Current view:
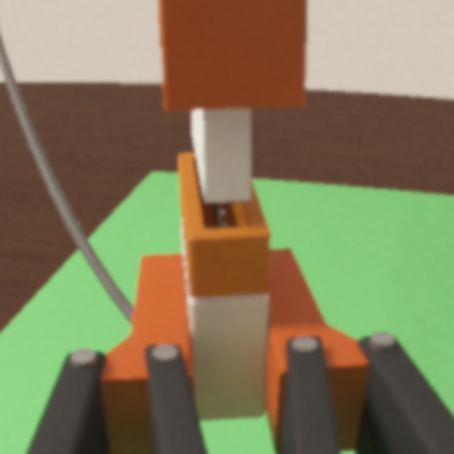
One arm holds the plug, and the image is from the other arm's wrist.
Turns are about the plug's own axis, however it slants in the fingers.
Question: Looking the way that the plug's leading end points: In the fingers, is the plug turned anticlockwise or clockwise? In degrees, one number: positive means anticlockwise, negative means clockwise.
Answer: 0

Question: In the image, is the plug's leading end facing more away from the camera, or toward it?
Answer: Away
